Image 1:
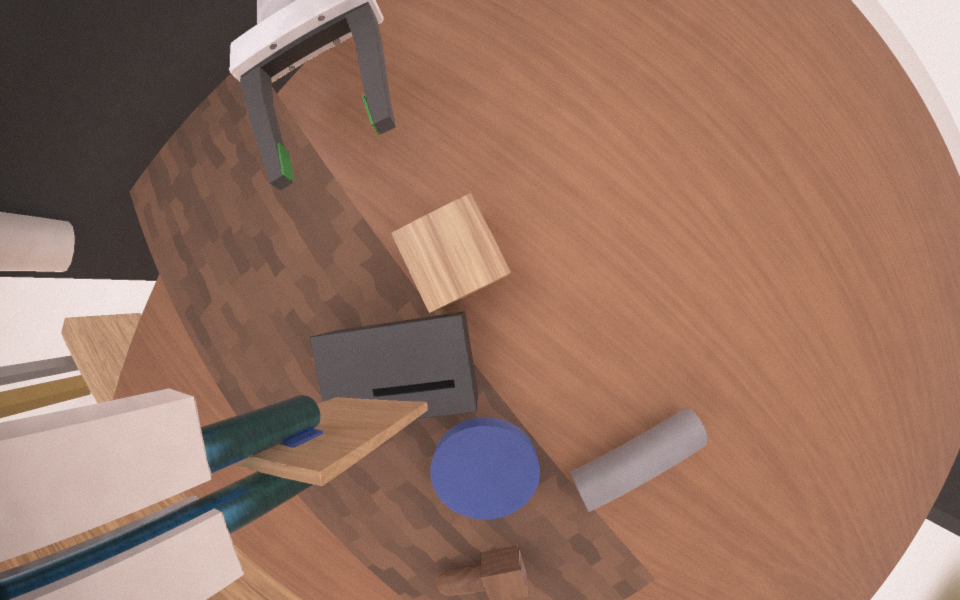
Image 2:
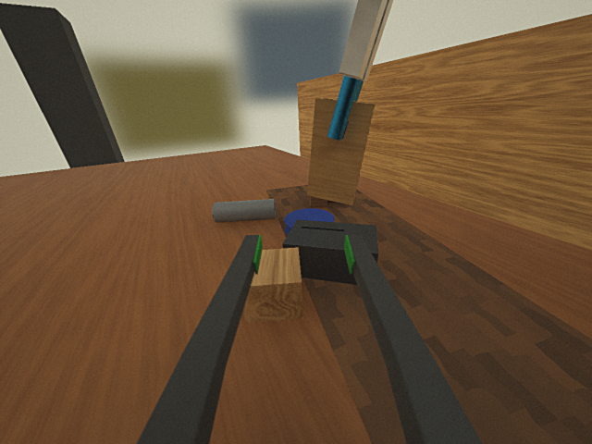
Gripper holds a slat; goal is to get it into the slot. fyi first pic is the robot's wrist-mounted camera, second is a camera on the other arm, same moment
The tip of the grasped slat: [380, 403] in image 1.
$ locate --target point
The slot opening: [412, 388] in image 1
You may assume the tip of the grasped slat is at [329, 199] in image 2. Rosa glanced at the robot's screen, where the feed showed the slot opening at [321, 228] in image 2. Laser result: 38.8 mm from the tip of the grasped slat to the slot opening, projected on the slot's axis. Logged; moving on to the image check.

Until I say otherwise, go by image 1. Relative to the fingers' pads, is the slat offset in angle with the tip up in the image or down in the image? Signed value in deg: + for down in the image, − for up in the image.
5
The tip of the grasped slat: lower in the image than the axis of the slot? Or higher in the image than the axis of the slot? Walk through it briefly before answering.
Tip at [380, 403], slot at [412, 388]
Gap along the axis ≈ 38.8 mm
Pushed straight in, it lands at [397, 385]
Its miss has a component of 2.3 px up in the image
Scale that way ≈ 1.57 px/mm
Offset = 2.3 / 1.57 = 1.5 mm
Answer: Higher
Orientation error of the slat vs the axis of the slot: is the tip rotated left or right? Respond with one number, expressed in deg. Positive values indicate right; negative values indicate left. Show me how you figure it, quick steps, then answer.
Tip at [380, 403]
50 mm back along its center line: [329, 427]
If it were straight, that would be at [346, 439]
The difference has a component of 16.4 px left
At about 2.31 px/mm, that's 16.4 / 2.31 = 7.1 mm
Its back end leans asin(7.1 / 50) = 8° that way, so its tip points right
Answer: 8
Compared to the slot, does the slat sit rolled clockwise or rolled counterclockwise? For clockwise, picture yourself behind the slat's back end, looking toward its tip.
Clockwise
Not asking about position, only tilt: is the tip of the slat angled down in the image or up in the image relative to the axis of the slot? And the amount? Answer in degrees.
5° down
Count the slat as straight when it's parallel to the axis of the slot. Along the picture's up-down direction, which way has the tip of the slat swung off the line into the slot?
Downward
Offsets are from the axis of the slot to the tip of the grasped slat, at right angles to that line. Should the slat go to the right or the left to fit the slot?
It should go to the right.
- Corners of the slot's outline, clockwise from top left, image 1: [371, 389], [453, 379], [454, 387], [373, 396]
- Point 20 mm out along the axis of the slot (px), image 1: [405, 397]
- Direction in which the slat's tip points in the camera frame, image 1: [0.16, 0.06, 0.99]
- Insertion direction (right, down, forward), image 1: [0.02, -0.02, 1.00]
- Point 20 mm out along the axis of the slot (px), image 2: [321, 213]
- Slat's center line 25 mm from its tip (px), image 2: [332, 178]
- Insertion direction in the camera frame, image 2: [0.05, 0.89, 0.46]
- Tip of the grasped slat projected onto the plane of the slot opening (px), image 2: [329, 230]
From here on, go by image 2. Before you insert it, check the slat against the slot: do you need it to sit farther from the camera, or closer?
Farther
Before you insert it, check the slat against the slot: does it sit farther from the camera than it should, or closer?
Closer
